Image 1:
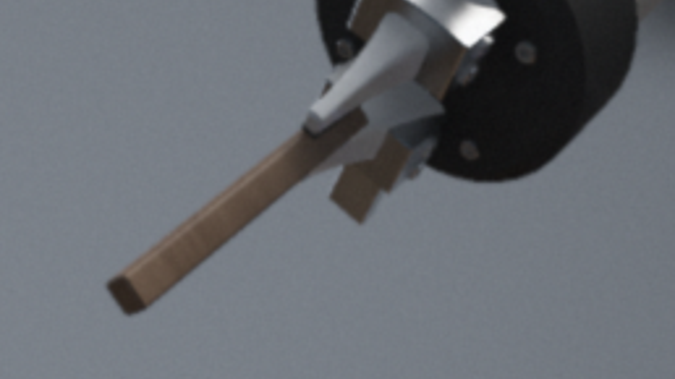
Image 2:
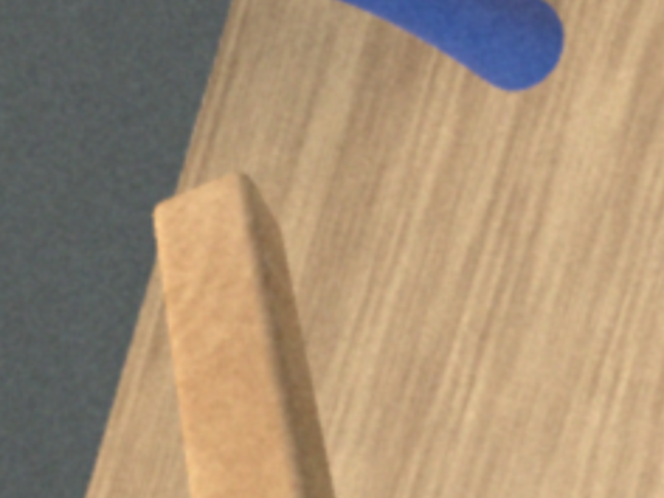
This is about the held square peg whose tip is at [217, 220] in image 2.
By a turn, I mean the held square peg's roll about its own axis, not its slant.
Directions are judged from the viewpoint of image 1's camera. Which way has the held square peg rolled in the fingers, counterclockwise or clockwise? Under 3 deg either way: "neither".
clockwise
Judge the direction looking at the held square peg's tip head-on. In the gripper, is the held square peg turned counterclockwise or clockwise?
clockwise
